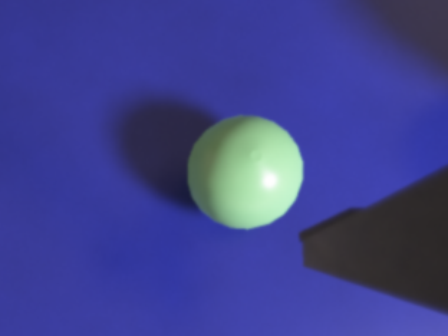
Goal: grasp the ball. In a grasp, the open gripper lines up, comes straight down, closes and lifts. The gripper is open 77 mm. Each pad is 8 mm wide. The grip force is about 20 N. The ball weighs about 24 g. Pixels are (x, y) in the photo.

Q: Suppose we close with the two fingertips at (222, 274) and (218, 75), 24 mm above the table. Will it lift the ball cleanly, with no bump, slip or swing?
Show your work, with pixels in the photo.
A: Way in: clear.
The fingers overlap it by 18 mm from their tips.
Width at the pads: 39 mm
Once gripped, the pads press on it about 20° from head-on.
Weight: about 24 g
Center of mass: (243, 172), 9 mm horizontally from the middle of where it's gripped
The pads can hold that.
Answer: Yes
